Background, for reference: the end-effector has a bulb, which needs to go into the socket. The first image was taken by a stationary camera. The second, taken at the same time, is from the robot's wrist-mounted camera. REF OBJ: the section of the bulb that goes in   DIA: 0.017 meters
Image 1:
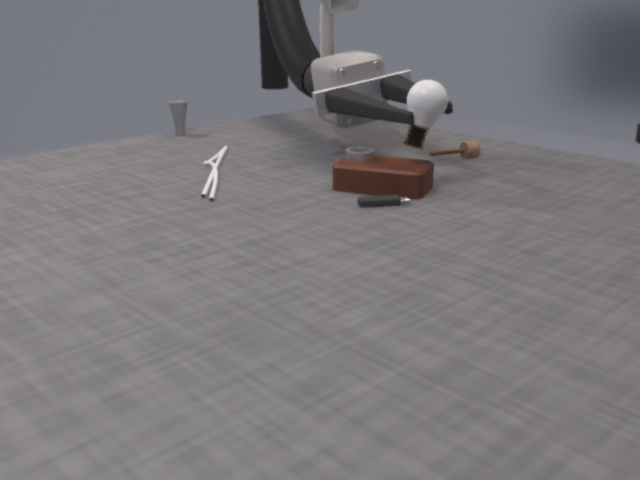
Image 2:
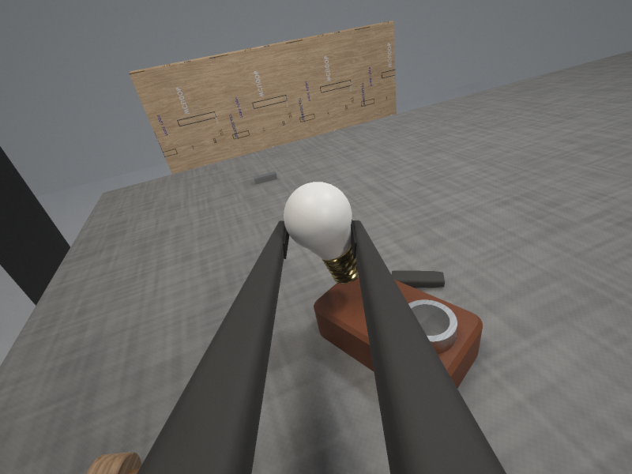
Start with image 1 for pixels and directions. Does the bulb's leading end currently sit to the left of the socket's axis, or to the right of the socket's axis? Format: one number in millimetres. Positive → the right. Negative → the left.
+41.2
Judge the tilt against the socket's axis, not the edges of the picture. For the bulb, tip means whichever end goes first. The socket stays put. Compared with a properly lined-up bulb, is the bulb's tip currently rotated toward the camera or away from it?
The tip is rotated 7° toward the camera.
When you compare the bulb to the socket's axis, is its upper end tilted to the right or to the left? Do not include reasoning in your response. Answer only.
right
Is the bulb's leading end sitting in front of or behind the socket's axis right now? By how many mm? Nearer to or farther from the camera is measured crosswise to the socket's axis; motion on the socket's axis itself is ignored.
in front, 12.7 mm
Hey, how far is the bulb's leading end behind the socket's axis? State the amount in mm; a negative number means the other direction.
-12.7
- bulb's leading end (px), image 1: [413, 146]
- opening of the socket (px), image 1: [360, 149]
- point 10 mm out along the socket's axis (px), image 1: [360, 137]
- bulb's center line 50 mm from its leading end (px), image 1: [432, 82]
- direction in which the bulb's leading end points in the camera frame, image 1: [-0.27, 0.93, 0.25]
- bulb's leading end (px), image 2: [348, 273]
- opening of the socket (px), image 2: [427, 319]
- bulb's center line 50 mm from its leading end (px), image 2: [303, 191]
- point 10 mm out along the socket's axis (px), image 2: [428, 302]
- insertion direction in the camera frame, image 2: [0.16, 0.83, 0.53]
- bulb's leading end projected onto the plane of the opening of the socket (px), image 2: [350, 282]
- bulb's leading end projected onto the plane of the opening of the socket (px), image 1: [412, 154]
